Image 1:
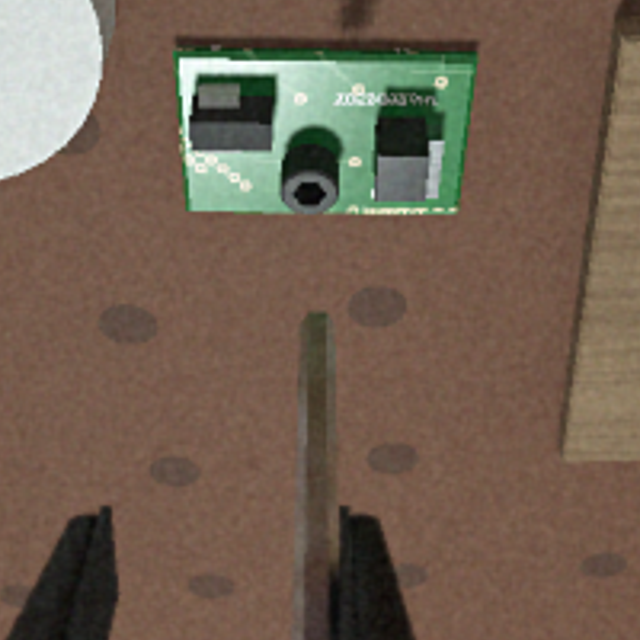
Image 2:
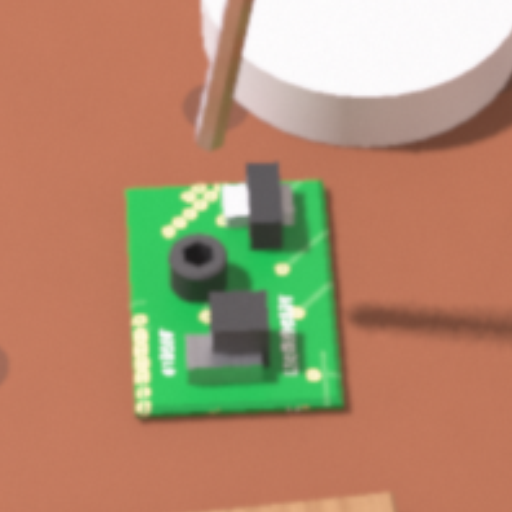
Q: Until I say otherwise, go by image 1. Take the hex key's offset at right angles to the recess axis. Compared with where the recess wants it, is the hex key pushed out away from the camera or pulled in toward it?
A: Pulled in
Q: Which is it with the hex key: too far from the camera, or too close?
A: Too close to the camera, 1.7 mm.
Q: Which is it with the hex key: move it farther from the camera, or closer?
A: Move it farther from the camera, 1.7 mm.
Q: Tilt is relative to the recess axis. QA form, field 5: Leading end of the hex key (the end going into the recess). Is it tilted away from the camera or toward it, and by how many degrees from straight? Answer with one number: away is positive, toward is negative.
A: 9°
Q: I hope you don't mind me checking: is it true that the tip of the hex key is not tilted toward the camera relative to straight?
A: Yes
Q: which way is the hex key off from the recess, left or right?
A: right
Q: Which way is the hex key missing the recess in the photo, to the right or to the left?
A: It's missing it to the right.
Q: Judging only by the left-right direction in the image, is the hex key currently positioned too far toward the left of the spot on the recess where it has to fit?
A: No
